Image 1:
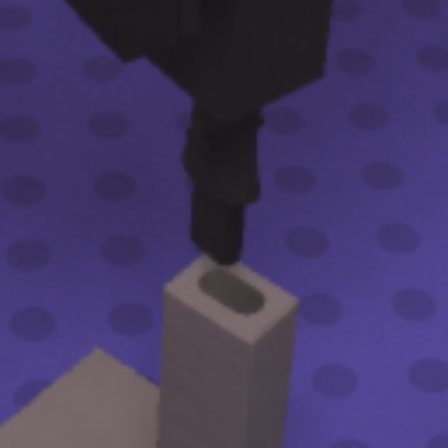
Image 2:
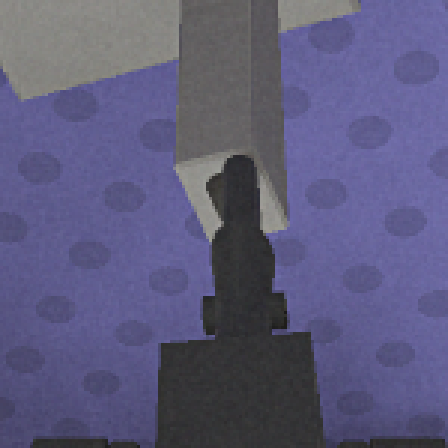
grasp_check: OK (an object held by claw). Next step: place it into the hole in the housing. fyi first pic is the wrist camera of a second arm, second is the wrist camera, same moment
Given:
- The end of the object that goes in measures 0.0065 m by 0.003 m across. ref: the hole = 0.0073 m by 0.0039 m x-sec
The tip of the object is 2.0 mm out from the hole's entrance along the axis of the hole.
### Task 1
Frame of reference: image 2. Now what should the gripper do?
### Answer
Roll the object 11.4° counterclockwise, as seen from its tail end. Move the object 1 mm left and 5 mm away from the camera. Then slide it straight in.
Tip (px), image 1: [215, 246]
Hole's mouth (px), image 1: [231, 291]
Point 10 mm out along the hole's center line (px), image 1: [237, 220]
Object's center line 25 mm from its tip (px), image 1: [229, 56]
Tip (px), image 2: [241, 179]
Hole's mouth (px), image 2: [232, 199]
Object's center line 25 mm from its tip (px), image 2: [244, 400]
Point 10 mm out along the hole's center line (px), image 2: [233, 278]
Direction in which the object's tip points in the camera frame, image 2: [-0.01, -0.59, 0.81]
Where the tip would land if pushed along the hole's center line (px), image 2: [241, 164]
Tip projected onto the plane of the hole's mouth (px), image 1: [214, 260]
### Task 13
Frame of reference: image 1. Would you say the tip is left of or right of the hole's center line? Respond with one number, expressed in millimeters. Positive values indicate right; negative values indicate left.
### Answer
-2
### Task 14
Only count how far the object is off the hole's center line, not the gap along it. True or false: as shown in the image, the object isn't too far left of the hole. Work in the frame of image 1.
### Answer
False
